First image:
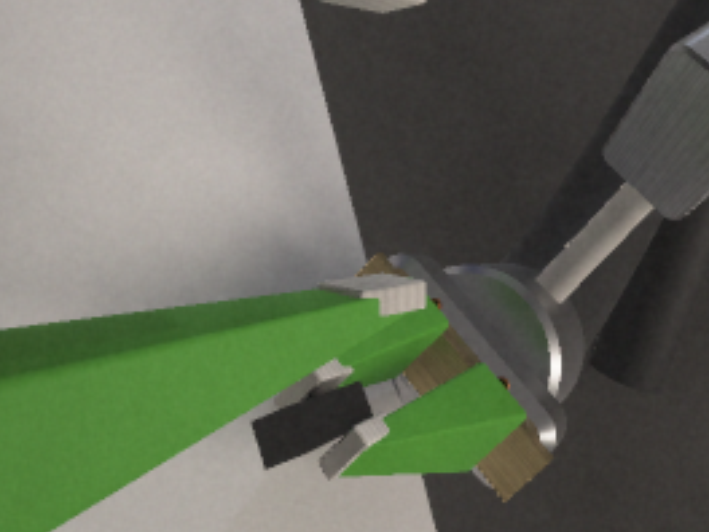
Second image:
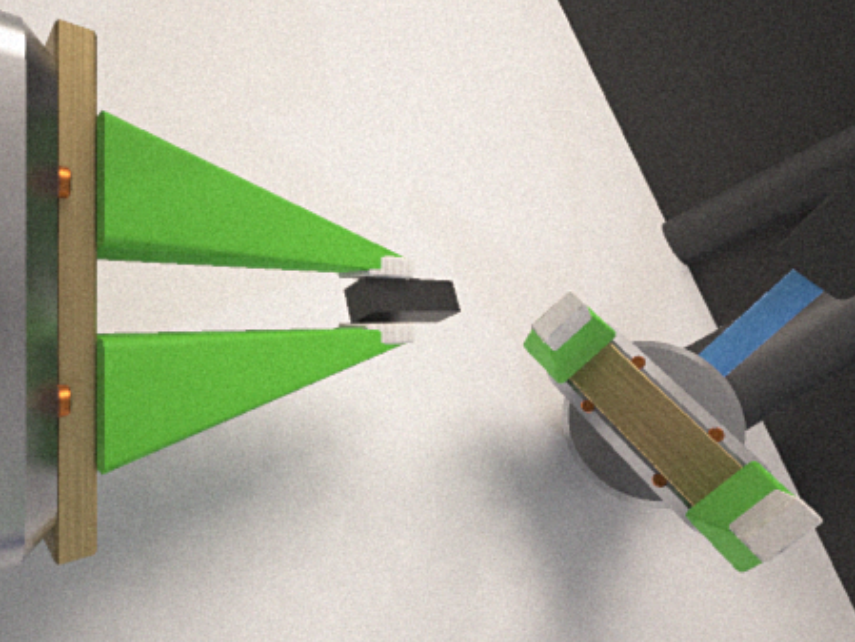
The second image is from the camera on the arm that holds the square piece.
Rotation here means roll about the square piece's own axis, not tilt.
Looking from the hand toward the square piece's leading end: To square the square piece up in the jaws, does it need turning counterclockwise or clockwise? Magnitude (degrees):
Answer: Clockwise, 20°
